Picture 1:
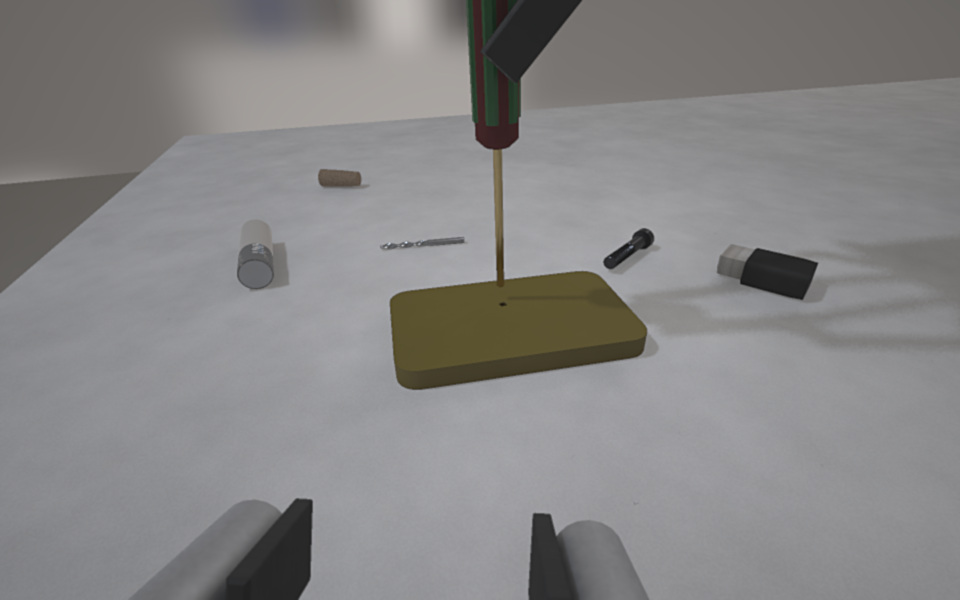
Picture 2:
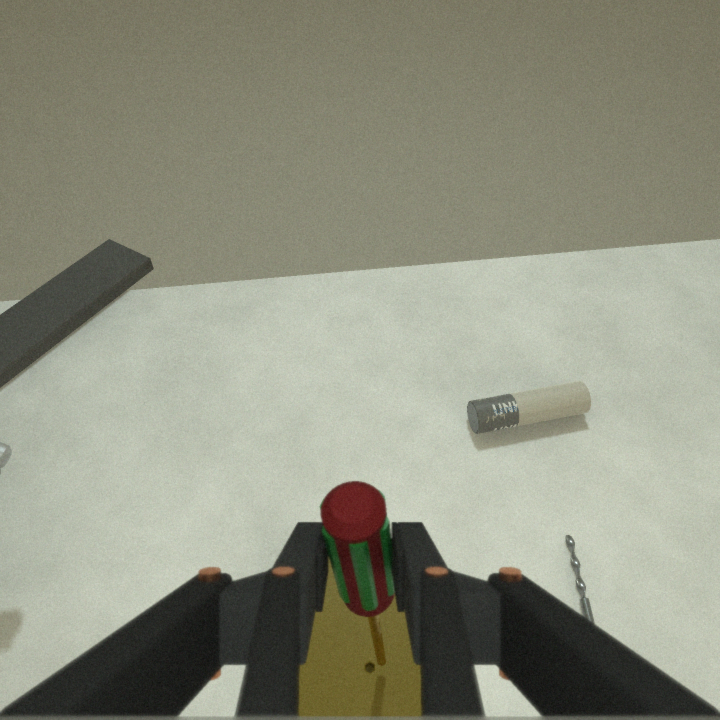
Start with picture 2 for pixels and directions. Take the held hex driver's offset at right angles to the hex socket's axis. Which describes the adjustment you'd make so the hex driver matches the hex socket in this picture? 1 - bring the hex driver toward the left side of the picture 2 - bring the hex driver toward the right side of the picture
1
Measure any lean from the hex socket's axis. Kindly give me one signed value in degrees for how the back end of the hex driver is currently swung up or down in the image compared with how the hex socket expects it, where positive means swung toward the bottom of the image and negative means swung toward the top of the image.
-2°
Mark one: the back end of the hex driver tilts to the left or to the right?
left
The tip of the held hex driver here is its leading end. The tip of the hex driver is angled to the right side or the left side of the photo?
It is angled to the right side.
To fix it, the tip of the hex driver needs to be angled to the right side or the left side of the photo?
It needs to be angled to the left side.
